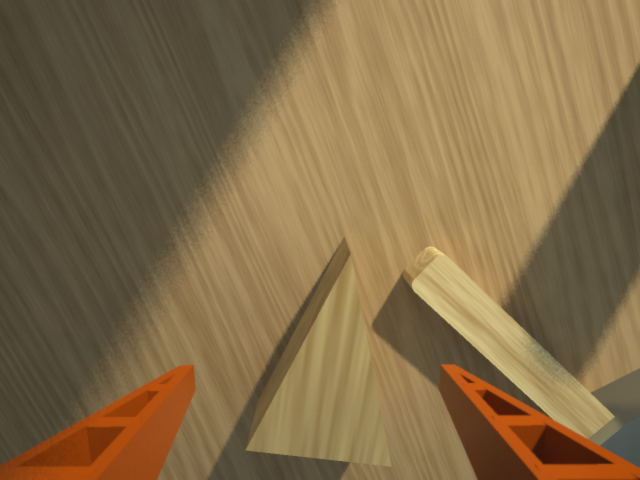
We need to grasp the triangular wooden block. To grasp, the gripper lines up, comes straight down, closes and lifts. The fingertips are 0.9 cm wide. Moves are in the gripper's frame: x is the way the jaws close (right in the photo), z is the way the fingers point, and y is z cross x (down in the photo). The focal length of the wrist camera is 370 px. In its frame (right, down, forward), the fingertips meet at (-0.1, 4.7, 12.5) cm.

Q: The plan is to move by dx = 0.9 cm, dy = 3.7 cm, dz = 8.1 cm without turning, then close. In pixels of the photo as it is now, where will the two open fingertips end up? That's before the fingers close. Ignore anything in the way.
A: (261, 356) and (406, 355)

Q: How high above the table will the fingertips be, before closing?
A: 1.6 cm

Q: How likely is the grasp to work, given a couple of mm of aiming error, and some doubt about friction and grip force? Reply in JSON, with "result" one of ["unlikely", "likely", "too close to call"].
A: {"result": "likely"}

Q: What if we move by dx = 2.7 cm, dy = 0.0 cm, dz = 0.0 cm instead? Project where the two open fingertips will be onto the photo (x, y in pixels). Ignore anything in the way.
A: (273, 377) and (517, 376)

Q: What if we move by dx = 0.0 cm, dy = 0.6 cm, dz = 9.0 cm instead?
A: (246, 299) and (389, 299)
